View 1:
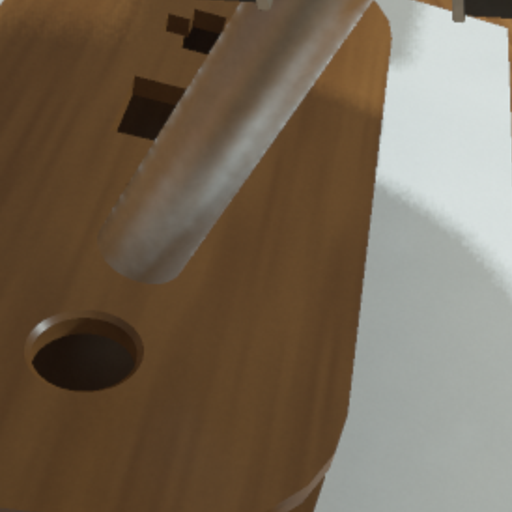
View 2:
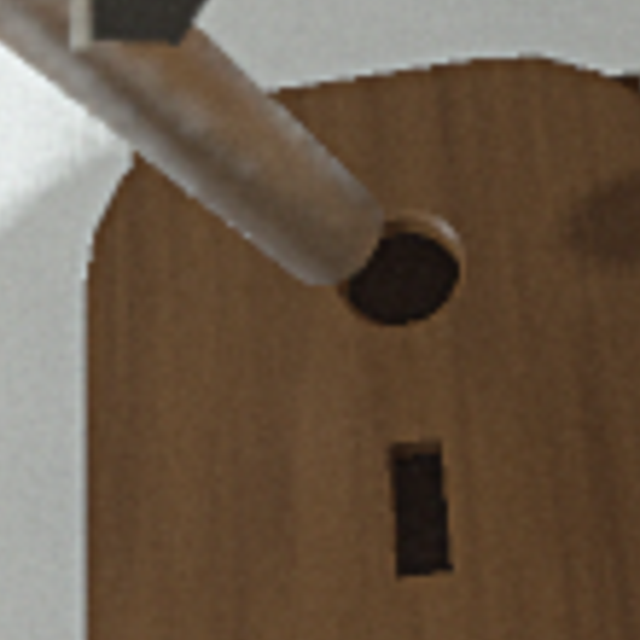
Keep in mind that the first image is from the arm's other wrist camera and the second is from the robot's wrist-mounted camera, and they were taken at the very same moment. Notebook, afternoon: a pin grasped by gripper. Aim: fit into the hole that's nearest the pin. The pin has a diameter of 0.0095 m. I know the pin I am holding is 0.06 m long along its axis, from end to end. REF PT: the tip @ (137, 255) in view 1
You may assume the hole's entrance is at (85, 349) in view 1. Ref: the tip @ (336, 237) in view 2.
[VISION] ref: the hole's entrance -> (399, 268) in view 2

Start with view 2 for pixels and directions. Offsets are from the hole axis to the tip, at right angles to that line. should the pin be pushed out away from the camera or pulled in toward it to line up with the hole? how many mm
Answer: pushed out away from the camera, 2.4 mm
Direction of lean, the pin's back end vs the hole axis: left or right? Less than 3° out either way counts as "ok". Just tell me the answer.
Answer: left
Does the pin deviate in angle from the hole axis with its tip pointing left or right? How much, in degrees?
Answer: 17° right
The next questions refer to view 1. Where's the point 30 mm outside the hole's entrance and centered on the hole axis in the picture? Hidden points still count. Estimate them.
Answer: (103, 154)
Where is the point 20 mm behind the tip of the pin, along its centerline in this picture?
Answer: (216, 136)
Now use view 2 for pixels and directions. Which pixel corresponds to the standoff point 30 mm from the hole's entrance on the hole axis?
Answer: (346, 92)
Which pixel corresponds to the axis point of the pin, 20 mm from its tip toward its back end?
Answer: (214, 131)
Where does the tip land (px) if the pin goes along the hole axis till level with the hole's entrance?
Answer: (362, 305)
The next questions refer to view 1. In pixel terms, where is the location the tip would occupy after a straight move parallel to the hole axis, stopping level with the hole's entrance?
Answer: (127, 334)
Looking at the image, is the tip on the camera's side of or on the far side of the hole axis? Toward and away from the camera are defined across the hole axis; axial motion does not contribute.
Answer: far side
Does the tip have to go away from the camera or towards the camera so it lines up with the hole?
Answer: towards
